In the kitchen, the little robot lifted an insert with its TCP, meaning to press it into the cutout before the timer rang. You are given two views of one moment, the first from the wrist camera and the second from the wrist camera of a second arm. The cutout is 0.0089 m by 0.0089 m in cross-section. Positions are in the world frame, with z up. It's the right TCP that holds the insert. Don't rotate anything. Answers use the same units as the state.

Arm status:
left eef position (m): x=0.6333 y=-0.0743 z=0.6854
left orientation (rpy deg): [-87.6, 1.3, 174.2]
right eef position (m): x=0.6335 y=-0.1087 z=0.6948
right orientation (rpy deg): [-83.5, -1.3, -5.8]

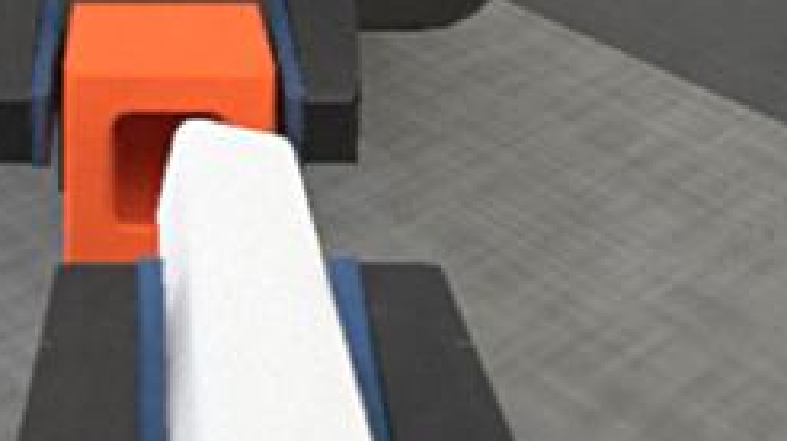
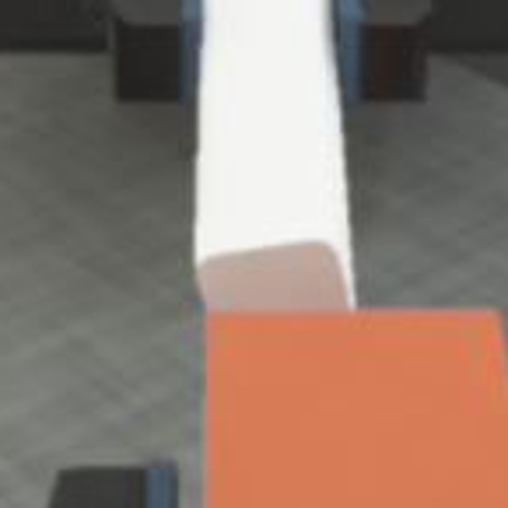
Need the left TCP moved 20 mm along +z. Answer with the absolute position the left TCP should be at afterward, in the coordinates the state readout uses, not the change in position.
x=0.6333 y=-0.0743 z=0.7054
